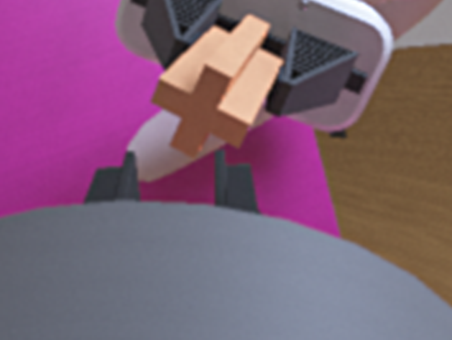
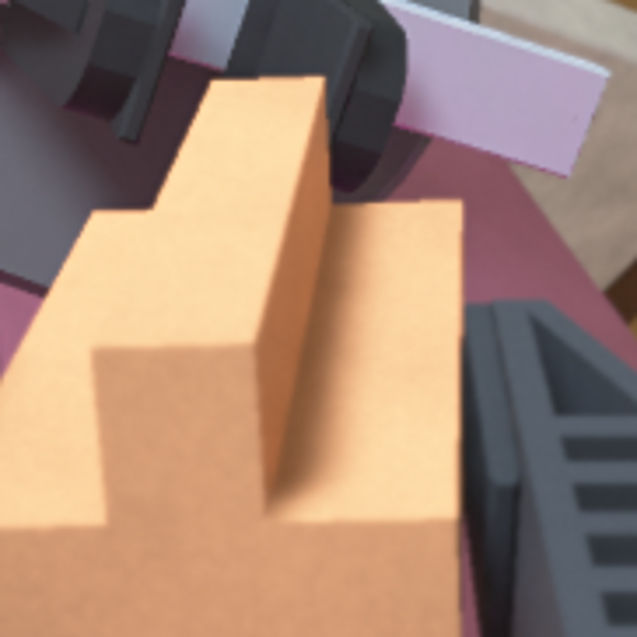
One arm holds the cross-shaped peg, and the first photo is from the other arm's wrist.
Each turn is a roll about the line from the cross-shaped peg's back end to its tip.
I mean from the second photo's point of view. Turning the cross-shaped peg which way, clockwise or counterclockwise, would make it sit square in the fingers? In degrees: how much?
Clockwise, 3 degrees
